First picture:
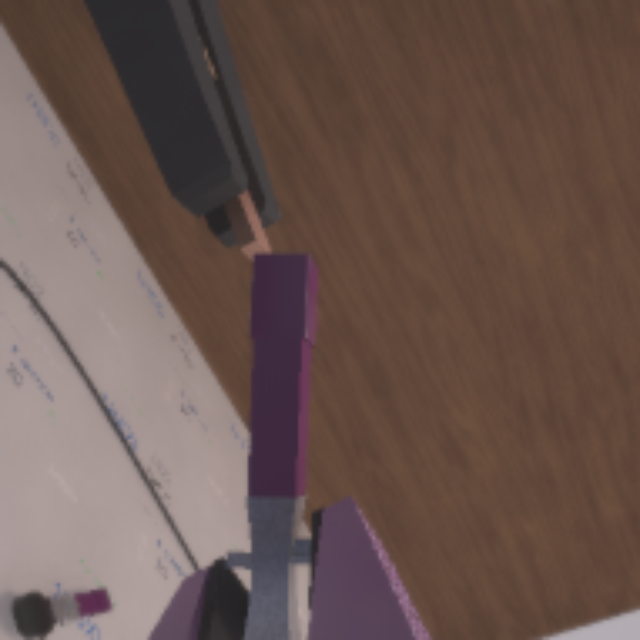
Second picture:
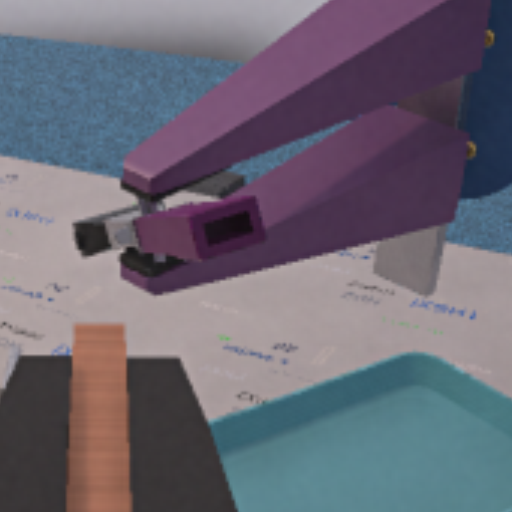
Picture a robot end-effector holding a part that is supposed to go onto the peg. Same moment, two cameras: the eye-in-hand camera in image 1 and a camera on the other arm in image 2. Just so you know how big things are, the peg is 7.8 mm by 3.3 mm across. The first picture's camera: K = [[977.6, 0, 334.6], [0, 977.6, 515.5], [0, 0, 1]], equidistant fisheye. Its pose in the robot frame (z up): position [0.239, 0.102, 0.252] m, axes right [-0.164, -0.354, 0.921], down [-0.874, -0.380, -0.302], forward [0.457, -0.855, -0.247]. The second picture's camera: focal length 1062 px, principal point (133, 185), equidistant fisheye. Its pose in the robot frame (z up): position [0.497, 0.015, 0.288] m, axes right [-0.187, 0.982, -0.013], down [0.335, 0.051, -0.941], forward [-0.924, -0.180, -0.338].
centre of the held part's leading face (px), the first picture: (287, 260)
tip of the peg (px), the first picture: (257, 253)
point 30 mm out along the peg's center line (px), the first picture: (312, 400)
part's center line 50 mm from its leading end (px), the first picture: (273, 602)
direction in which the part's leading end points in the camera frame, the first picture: [0.04, -1.00, -0.08]
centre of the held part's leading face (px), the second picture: (228, 228)
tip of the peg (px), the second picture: (99, 332)
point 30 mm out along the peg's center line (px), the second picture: (100, 238)
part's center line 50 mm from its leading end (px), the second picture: (144, 227)
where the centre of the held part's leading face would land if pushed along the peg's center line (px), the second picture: (240, 283)
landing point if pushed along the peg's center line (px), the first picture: (252, 172)

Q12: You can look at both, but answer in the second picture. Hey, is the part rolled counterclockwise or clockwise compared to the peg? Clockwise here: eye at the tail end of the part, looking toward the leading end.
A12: clockwise

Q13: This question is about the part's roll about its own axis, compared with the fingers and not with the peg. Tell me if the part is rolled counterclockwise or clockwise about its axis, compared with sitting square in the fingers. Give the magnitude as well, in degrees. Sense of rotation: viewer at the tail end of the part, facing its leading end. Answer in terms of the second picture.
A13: clockwise, 8.7°

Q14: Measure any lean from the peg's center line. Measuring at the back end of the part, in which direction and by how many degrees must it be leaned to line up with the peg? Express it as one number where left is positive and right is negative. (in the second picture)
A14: -16.7°

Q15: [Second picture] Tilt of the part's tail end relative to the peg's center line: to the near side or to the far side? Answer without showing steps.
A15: far side

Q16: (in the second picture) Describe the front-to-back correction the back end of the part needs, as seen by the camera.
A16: Leaning toward the camera

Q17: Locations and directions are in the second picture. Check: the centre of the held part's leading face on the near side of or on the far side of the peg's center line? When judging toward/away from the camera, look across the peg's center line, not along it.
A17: near side

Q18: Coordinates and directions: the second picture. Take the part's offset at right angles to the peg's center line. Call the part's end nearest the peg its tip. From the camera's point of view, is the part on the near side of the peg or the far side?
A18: The near side.

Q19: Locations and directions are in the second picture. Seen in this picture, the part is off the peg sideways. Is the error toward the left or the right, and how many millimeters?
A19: Toward the right, 21.9 mm

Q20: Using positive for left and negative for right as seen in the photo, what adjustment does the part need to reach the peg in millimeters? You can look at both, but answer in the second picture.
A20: +21.9 mm

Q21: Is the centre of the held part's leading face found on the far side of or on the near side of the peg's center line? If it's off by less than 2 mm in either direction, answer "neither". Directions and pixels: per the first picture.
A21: near side

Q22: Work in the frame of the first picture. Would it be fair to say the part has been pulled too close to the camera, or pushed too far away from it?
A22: pulled
